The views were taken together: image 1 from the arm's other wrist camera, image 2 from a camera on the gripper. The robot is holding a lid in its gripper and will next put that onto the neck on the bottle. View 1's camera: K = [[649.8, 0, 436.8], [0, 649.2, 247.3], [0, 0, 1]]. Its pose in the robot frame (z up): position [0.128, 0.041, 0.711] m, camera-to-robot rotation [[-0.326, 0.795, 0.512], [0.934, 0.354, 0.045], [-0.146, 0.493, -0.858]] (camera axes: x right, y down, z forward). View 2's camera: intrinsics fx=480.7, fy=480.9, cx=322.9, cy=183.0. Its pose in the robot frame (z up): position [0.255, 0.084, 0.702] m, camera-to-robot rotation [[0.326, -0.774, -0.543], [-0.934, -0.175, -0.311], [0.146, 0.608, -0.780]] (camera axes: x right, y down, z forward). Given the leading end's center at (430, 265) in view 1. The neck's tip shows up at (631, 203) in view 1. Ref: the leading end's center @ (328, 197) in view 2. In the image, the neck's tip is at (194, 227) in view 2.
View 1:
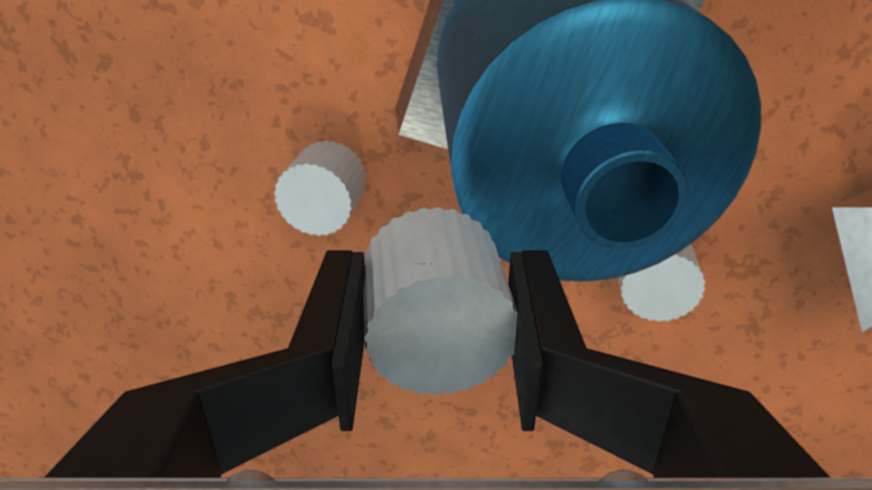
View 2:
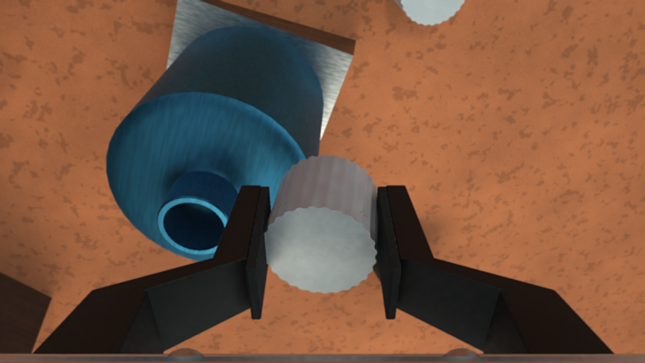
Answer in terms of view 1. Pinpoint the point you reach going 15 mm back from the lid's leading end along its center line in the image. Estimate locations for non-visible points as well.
(440, 319)
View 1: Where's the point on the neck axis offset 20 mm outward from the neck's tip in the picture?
(672, 271)
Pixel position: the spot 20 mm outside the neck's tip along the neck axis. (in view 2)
(170, 284)
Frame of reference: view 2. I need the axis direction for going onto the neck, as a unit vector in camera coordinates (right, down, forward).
[0.05, -0.56, 0.83]
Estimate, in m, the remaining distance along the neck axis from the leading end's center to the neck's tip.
0.001 m
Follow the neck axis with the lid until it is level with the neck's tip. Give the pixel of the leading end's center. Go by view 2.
(328, 195)
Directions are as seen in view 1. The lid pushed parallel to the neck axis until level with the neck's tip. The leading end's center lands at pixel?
(430, 263)
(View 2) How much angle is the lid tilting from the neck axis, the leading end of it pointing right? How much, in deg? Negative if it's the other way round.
+3.3
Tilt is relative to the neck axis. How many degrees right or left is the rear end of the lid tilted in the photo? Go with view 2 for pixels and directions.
3.3° left.
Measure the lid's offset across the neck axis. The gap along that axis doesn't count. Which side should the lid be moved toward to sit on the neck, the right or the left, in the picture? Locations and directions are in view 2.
left
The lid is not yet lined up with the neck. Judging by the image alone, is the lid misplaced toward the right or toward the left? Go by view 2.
Toward the right
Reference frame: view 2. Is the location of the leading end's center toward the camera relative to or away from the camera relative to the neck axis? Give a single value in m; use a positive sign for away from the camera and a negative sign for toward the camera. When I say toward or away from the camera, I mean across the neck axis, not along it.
-0.020
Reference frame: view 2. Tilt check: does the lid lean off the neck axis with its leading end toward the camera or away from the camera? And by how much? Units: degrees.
Toward, 1.1°
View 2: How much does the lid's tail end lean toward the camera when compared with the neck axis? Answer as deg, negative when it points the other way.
-1.1
